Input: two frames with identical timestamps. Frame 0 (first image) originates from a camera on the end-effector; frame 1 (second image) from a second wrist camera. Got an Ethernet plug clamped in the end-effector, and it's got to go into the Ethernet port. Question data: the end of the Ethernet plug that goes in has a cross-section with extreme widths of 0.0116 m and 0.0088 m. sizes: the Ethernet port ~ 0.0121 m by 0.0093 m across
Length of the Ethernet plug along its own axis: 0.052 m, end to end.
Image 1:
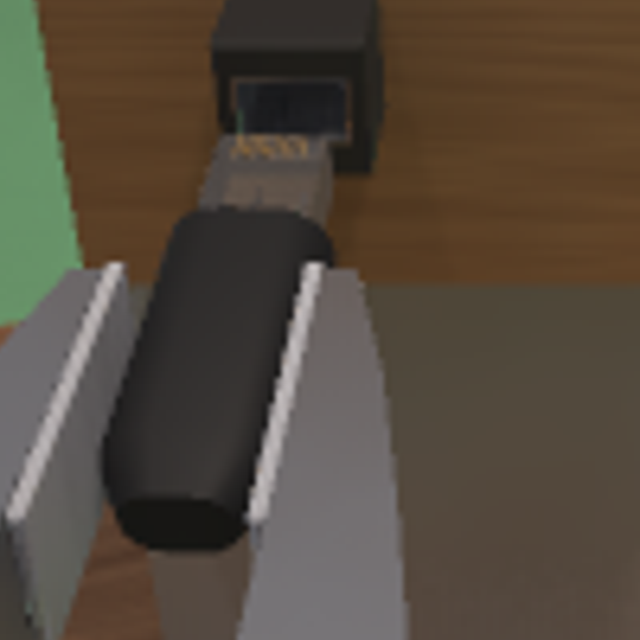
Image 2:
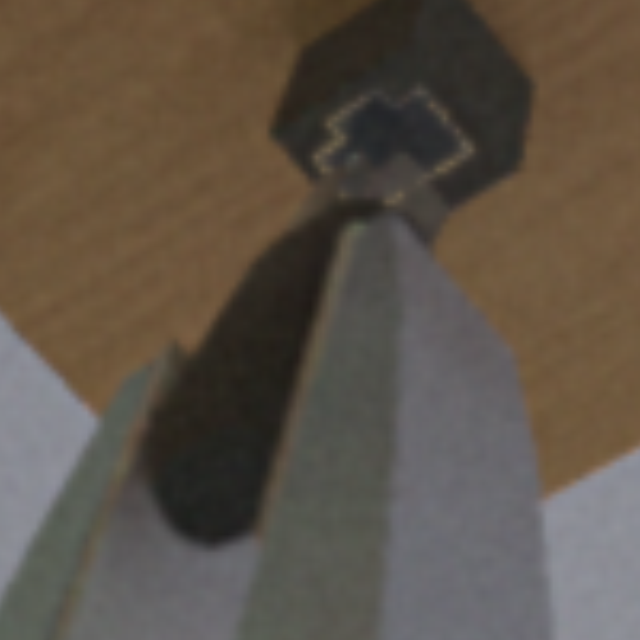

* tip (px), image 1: (278, 158)
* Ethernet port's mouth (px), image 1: (292, 112)
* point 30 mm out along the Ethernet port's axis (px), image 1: (253, 248)
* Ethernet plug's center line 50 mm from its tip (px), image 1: (183, 504)
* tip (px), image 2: (376, 213)
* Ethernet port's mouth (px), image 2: (393, 153)
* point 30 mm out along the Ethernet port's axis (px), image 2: (343, 331)
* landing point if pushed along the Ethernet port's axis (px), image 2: (393, 153)
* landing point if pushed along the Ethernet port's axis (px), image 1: (291, 111)

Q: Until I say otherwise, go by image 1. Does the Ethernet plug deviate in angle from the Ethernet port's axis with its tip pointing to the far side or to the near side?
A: near side

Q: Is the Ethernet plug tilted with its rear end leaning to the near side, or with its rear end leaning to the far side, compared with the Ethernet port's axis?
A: far side
